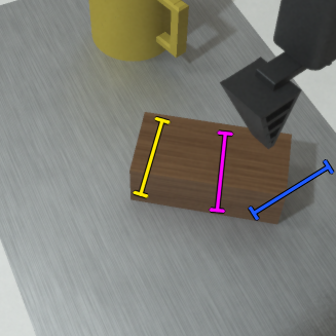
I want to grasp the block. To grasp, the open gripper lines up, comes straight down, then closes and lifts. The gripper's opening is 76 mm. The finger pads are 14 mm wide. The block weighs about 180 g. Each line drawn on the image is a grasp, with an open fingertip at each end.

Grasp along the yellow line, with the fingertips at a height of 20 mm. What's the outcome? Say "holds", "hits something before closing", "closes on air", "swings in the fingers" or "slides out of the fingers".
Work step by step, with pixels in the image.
Open fingertips: (140, 194) and (162, 120)
Way in: clear.
The fingers overlap it by 22 mm from their tips.
Width at the pads: 58 mm
Once gripped, the pads press on it head-on.
Weight: about 180 g
Center of mass: (210, 167), 48 mm horizontally from the middle of where it's gripped
The pads can hold that.
Answer: holds
